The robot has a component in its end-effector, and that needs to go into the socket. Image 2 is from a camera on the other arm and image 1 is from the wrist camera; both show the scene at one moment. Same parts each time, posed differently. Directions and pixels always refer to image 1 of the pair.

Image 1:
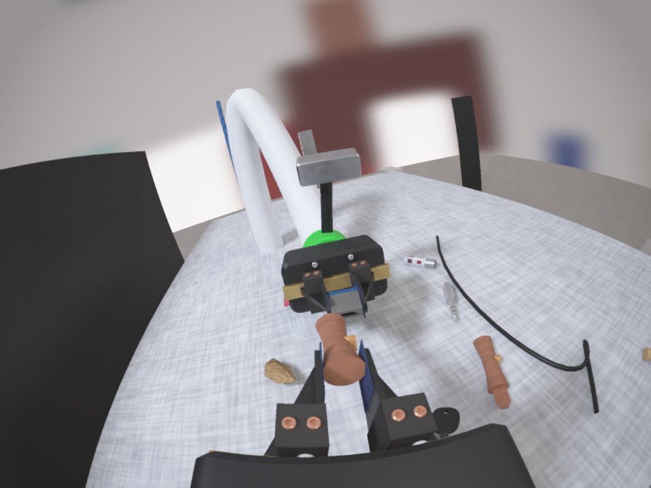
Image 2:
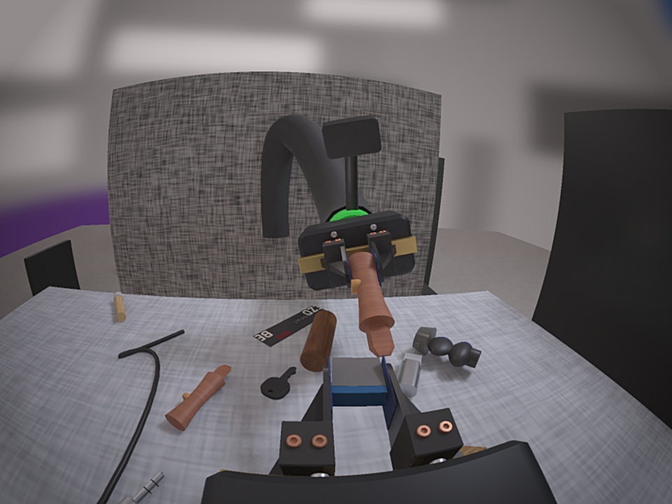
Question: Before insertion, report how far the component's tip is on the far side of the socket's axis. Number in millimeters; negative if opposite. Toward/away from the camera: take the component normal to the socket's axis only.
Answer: -3.7
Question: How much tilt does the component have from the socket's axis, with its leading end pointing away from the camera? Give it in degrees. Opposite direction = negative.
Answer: 21
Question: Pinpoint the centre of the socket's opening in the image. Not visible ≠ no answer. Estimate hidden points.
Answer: (347, 314)
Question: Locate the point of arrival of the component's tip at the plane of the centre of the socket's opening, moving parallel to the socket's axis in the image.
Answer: (327, 313)

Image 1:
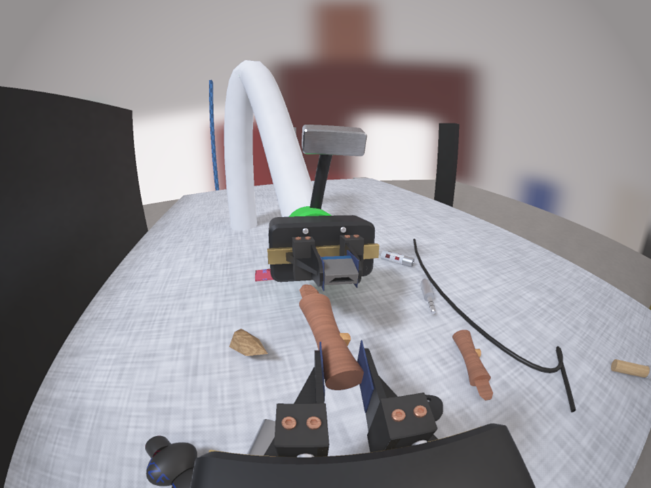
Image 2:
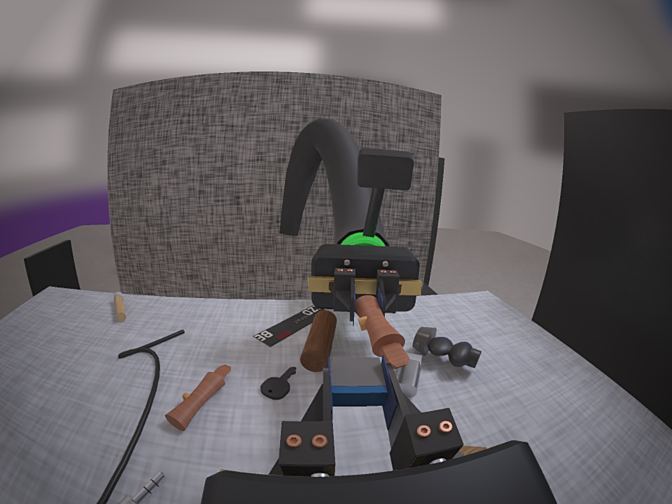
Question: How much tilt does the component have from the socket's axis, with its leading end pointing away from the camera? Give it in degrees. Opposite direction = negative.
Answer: -2
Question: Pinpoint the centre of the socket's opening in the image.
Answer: (341, 279)
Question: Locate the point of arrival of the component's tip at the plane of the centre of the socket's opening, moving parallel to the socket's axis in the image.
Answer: (307, 284)

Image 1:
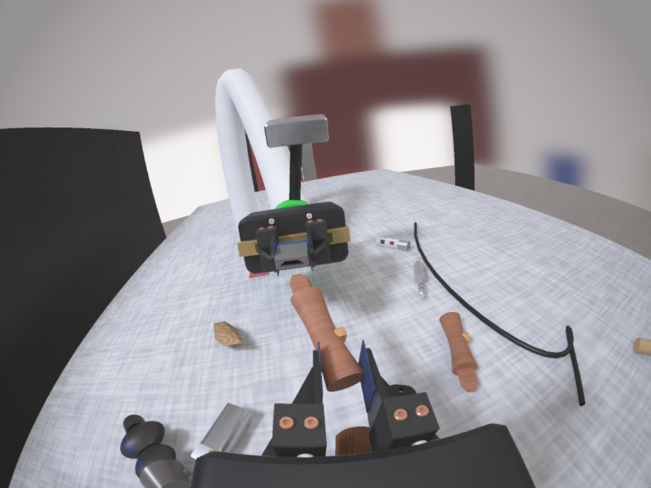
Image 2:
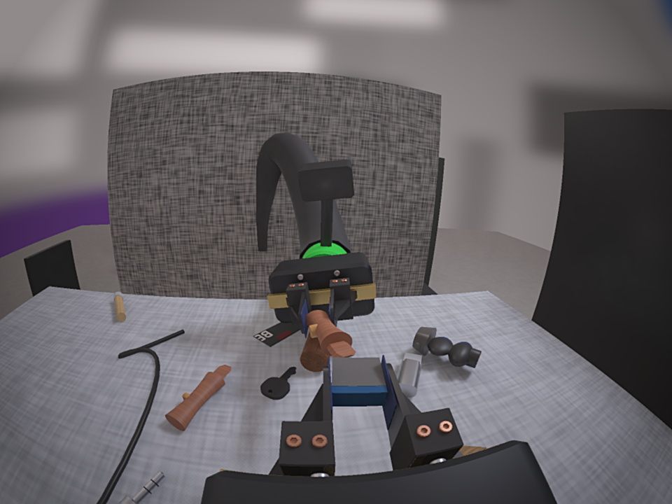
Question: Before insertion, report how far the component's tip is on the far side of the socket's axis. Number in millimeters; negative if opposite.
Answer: 2.3
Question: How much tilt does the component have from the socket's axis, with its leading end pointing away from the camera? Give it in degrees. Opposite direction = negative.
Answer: -8
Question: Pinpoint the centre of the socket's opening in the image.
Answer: (291, 262)
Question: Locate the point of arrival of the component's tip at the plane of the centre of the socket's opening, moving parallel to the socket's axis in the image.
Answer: (297, 266)
